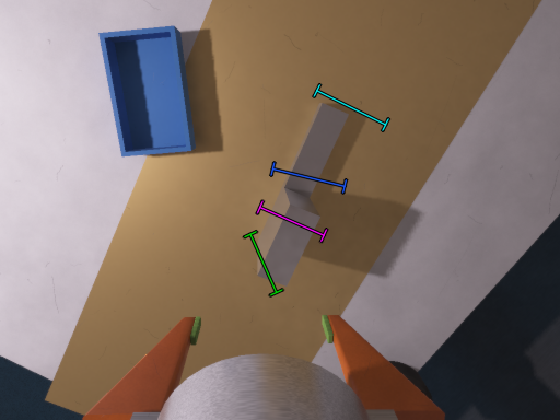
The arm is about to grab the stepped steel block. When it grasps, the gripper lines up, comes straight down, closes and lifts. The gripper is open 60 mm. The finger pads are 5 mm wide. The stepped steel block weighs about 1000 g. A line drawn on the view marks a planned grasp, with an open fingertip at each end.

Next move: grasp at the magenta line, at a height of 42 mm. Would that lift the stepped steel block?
Yes
